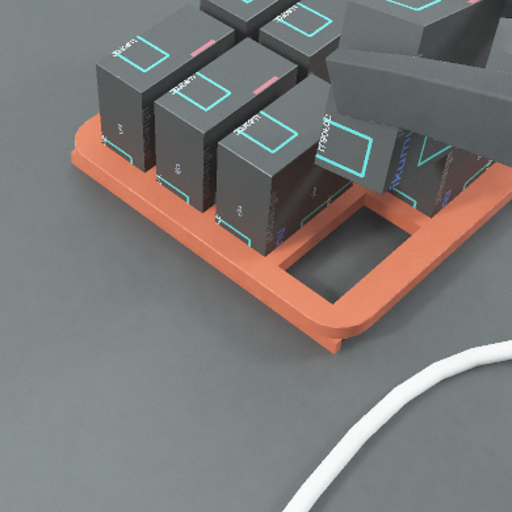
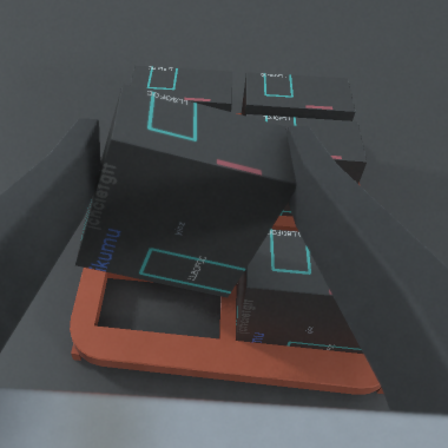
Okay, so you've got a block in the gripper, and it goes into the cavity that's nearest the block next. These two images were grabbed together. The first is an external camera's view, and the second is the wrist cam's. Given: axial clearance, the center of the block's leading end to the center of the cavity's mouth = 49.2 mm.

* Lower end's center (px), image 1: [390, 154]
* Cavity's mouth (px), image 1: [350, 246]
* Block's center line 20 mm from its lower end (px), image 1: [405, 95]
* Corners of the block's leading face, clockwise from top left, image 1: [314, 164], [397, 119], [462, 145], [381, 195]
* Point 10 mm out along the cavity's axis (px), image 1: [353, 227]
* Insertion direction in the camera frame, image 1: [0.07, 0.63, 0.78]
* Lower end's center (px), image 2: [155, 251]
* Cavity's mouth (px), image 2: [160, 302]
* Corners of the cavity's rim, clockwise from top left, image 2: [106, 270], [222, 280], [220, 339], [94, 325]
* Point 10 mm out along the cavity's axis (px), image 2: [159, 290]
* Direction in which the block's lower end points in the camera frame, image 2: [-0.27, 0.75, 0.61]
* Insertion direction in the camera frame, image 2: [0.01, 0.72, 0.70]
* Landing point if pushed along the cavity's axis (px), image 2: [158, 321]
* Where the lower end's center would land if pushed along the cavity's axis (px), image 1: [368, 258]
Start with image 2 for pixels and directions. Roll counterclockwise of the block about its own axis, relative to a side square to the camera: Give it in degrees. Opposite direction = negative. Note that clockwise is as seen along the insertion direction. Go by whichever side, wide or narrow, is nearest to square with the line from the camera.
15.1
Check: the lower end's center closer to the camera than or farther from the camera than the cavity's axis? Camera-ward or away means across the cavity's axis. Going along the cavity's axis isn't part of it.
Closer
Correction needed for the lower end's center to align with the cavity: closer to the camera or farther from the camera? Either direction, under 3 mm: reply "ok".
Farther
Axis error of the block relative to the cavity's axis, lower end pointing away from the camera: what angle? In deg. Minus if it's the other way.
-4.0
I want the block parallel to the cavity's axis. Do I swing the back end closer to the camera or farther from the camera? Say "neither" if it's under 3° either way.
Closer
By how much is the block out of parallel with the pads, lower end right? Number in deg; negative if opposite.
-16.1
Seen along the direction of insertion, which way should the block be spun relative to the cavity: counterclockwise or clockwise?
It should be spun clockwise.
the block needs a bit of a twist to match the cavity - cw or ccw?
cw
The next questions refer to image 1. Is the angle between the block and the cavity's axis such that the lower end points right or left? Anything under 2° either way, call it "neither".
Left
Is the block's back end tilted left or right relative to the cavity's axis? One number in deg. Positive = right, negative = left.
2.4
